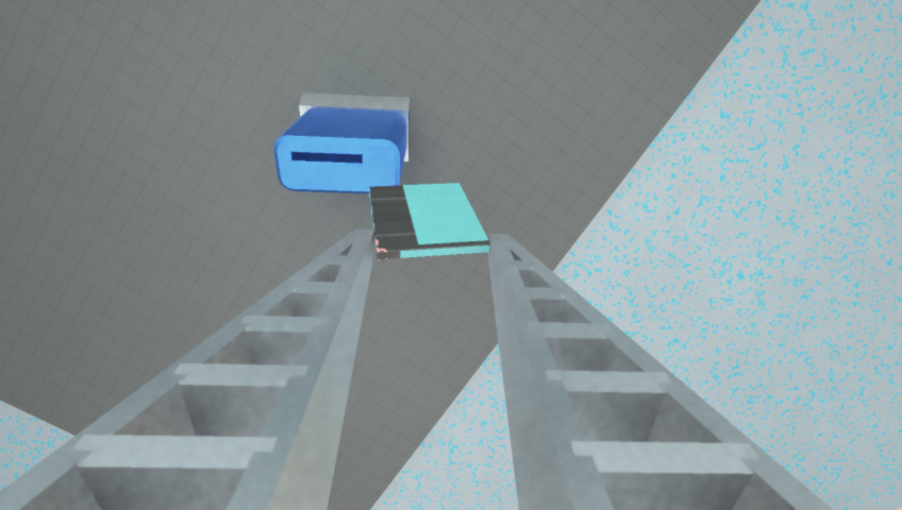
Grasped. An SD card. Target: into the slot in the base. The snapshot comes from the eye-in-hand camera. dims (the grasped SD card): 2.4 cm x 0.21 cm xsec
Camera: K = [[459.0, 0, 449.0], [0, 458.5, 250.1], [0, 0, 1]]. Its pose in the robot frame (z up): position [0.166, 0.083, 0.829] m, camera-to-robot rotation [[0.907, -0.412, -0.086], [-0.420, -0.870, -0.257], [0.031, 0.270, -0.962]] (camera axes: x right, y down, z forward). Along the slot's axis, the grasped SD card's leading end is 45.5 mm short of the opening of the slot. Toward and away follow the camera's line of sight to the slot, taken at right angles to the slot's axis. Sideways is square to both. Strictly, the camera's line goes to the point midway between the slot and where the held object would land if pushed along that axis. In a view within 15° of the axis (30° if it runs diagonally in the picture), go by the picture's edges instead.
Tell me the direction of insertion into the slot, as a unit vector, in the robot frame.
[0.12, 0.23, -0.97]
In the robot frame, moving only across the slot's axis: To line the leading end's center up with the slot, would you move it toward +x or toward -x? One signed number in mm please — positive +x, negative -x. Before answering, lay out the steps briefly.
Move to the right ≈ -27.7 mm, along [0.65, -0.75, -0.10]
Move away from the viewer ≈ 20.8 mm, along [-0.75, -0.62, -0.23]
x: -27.7 × 0.65 + 20.8 × -0.75 = -33.6 mm
Answer: -33.6
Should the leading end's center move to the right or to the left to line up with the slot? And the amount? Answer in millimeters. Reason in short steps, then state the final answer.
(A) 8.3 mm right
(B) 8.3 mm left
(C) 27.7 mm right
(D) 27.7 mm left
Leading end at (414, 188), slot at (326, 157)
Gap along the axis ≈ 45.5 mm
Pushed straight in, it lands at (420, 138)
Its miss has a component of 80.0 px to the right
Scale that way ≈ 2.89 px/mm
Offset = 80.0 / 2.89 = 27.7 mm
Answer: D
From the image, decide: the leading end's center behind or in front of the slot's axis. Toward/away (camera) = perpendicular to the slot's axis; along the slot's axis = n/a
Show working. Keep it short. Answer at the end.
Leading end at (414, 188), slot at (326, 157)
Gap along the axis ≈ 45.5 mm
Pushed straight in, it lands at (420, 138)
Its miss has a component of 55.7 px toward the viewer
Scale that way ≈ 2.68 px/mm
Offset = 55.7 / 2.68 = 20.8 mm
Answer: in front
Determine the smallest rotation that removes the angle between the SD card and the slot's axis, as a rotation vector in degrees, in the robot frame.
[-6, -8, -3]
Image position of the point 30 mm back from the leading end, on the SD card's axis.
(433, 247)
